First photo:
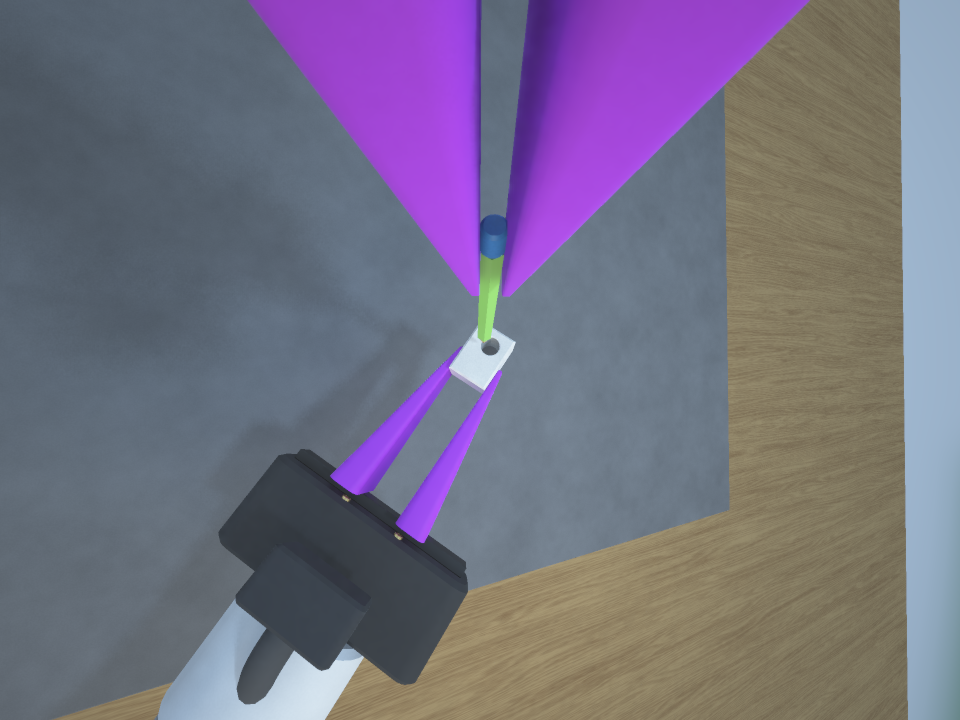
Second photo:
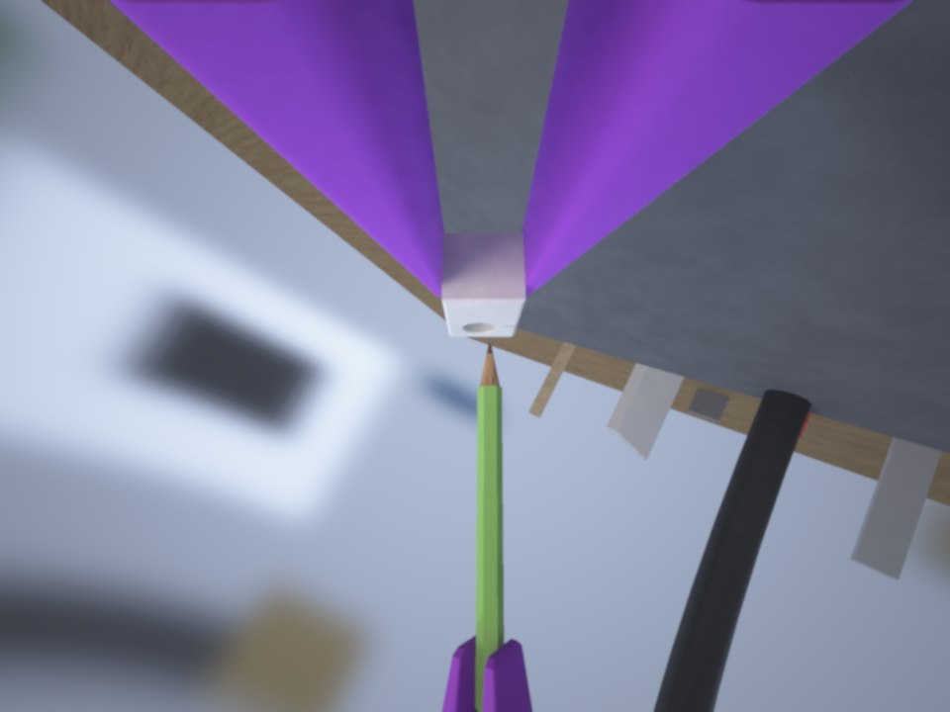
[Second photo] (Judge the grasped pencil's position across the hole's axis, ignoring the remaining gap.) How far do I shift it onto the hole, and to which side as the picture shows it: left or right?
3.8 mm to the left
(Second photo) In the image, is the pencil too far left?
No
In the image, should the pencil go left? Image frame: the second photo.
Yes
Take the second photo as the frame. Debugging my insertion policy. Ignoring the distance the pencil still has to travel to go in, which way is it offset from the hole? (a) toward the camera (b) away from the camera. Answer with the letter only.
a
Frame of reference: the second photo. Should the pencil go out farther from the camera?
Yes
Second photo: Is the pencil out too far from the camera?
No
